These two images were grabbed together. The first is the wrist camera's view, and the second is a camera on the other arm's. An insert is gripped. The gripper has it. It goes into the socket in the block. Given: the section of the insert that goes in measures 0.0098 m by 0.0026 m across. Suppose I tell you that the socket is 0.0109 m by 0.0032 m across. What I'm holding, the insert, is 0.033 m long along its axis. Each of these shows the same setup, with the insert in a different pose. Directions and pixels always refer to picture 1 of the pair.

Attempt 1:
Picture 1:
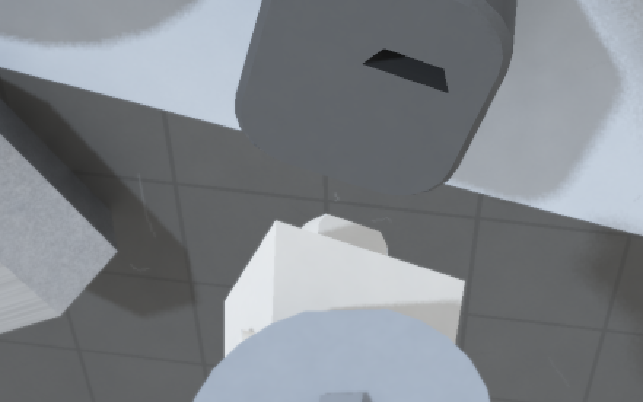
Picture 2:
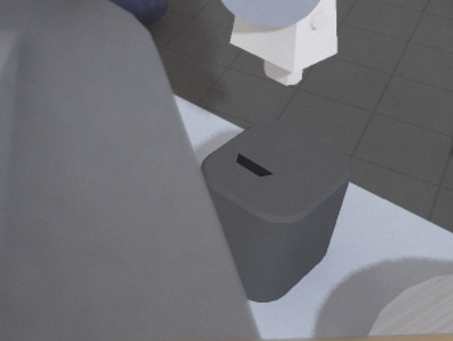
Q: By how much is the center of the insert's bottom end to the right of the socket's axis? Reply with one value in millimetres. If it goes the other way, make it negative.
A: -2.7
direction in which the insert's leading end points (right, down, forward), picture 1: [-0.02, -0.70, 0.72]

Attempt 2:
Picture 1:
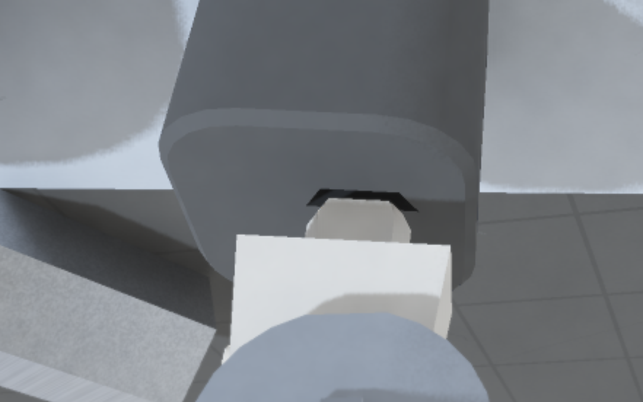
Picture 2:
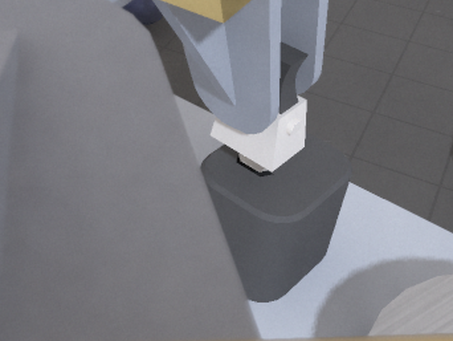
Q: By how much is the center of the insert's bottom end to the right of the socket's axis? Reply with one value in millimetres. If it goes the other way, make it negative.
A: 0.0
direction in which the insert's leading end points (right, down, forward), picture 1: [0.06, -0.81, 0.59]

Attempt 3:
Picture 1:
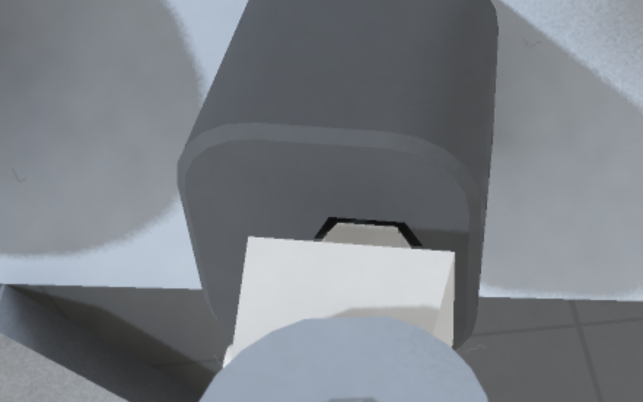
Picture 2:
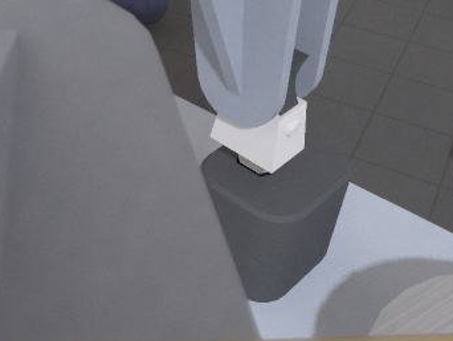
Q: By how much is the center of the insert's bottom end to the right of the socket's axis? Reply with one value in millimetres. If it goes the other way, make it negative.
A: 0.0
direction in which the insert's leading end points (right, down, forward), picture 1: [0.08, -0.66, 0.75]

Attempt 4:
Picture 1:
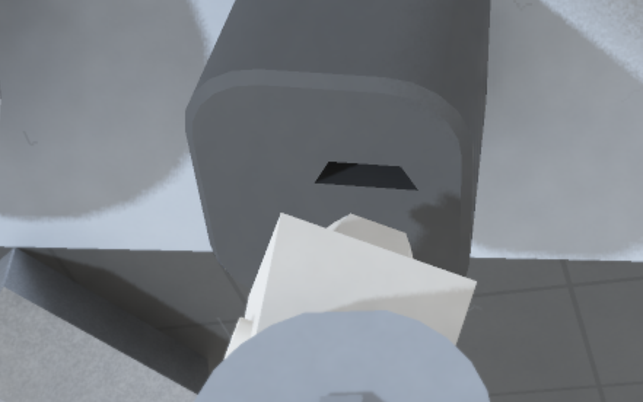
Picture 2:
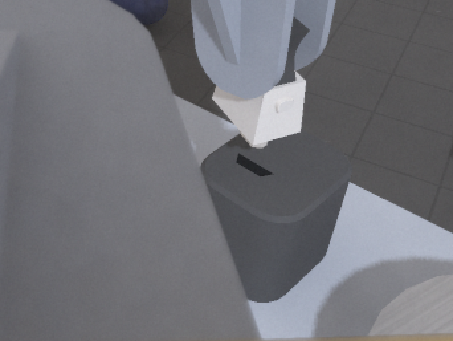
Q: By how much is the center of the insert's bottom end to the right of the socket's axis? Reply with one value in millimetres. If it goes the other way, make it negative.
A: 2.0
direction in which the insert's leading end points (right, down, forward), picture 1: [0.13, -0.66, 0.74]

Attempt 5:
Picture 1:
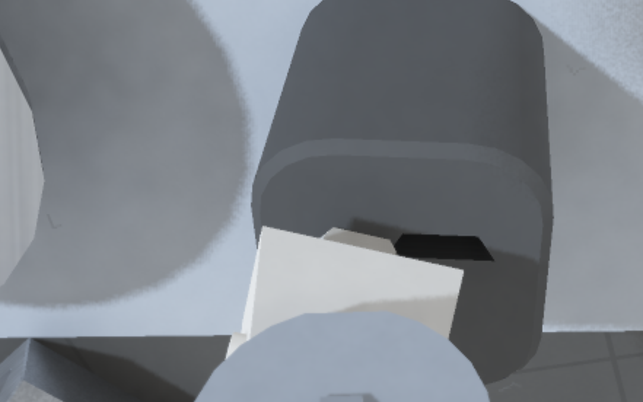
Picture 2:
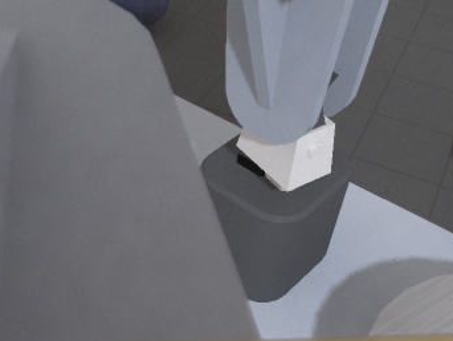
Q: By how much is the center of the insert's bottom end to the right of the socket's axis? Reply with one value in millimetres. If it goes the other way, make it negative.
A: -7.9
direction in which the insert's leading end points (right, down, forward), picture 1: [0.03, -0.60, 0.80]

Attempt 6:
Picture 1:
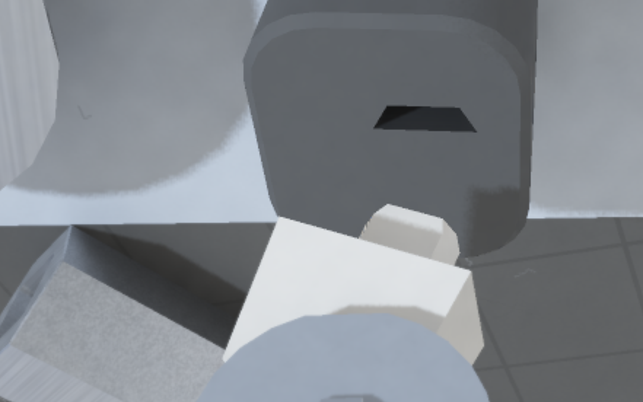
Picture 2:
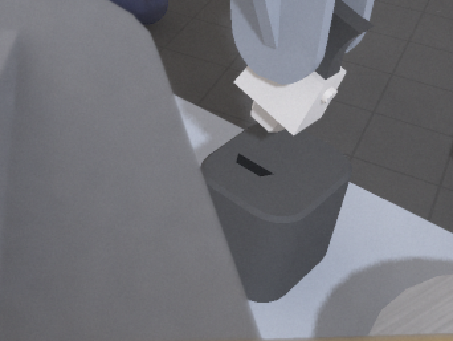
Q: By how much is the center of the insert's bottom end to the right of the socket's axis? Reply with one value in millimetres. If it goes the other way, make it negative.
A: 0.9
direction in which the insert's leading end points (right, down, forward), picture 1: [0.37, -0.74, 0.57]
